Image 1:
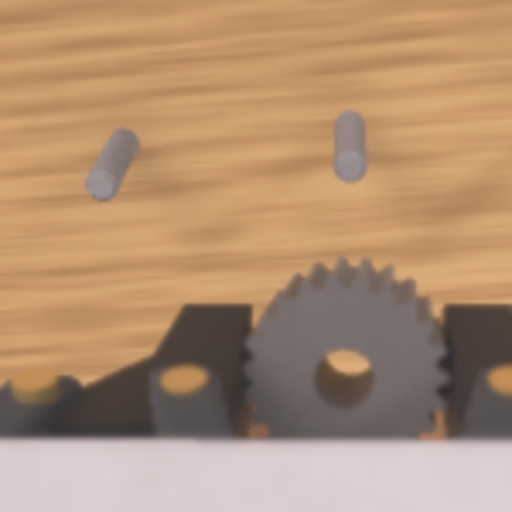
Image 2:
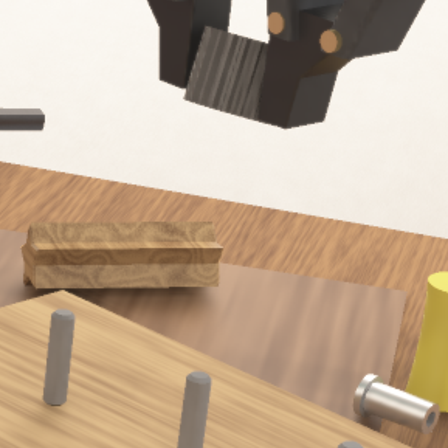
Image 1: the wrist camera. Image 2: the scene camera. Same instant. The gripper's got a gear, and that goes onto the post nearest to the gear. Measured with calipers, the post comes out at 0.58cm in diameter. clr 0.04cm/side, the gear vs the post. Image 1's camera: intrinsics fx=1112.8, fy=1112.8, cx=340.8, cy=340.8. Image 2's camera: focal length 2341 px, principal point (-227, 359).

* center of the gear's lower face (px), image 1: (351, 348)
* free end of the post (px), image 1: (350, 169)
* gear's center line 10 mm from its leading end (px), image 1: (347, 366)
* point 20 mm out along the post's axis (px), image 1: (350, 214)
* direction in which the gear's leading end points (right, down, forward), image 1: [0.06, -0.21, 0.98]
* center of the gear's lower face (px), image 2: (234, 113)
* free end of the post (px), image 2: (199, 374)
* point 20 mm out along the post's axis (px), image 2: (210, 293)
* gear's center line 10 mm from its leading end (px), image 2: (248, 69)
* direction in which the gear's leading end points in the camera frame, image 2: [-0.26, 0.95, 0.18]
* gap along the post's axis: 62.6 mm
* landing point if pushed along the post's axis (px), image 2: (199, 374)
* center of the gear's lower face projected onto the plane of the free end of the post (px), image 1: (350, 168)

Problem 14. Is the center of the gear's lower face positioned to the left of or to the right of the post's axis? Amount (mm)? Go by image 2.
0.1 mm right

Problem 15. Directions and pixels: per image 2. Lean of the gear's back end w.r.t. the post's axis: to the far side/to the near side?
far side

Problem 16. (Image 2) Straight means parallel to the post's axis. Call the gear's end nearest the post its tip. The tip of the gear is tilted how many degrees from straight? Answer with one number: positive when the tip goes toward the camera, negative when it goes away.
+15°
